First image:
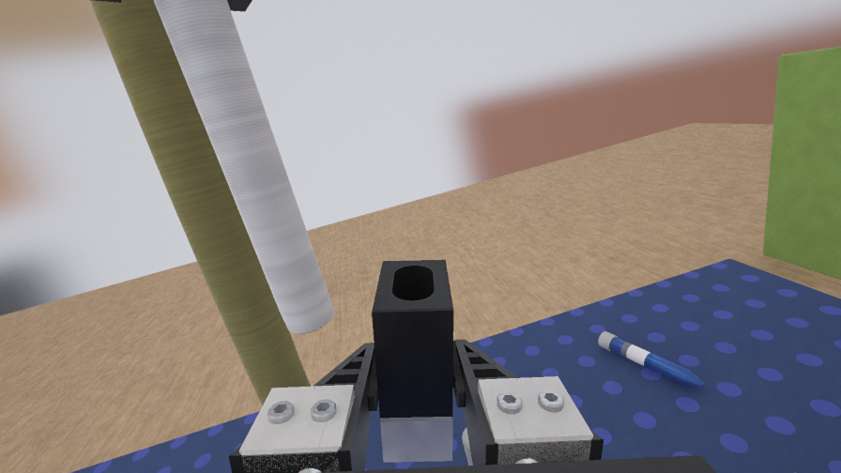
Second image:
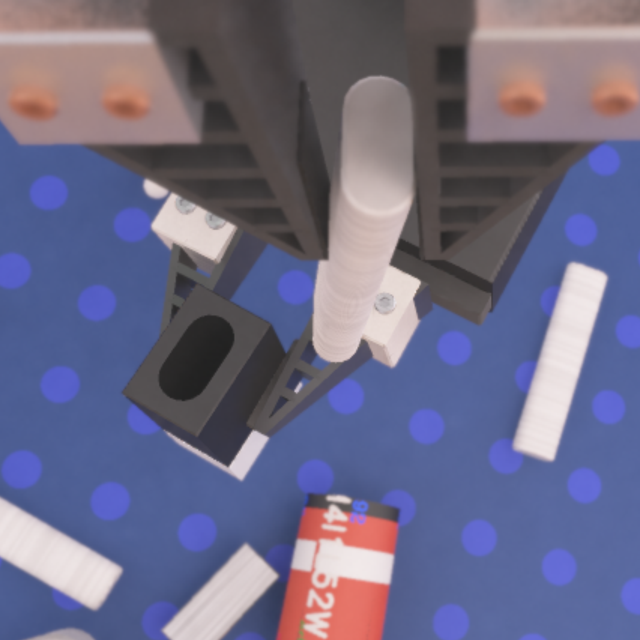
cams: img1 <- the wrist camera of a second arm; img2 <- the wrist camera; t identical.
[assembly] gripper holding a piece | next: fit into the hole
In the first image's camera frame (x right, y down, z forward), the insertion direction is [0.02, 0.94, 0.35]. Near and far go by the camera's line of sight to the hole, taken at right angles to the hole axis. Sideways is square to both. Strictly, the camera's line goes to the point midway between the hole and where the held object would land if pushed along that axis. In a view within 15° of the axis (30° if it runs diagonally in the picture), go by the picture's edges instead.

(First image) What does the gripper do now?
Swing the piece's back end 10.9° right, pivoting on its tip. Turn it 29.9° clockwise, as seen from its back end. Move the piece 2.5 cm right and 1.6 cm away from the camera. Then guide it straight in.
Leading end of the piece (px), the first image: (306, 312)
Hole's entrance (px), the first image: (413, 281)
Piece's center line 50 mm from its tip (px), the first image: (206, 47)
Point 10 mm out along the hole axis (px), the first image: (412, 245)
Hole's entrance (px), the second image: (196, 357)
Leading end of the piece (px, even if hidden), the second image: (336, 318)
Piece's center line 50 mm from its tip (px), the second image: (356, 239)
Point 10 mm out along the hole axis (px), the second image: (184, 341)
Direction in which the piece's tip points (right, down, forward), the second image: [-0.16, 0.22, 0.96]
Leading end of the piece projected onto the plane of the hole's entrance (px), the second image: (338, 325)
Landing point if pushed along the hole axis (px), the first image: (309, 328)
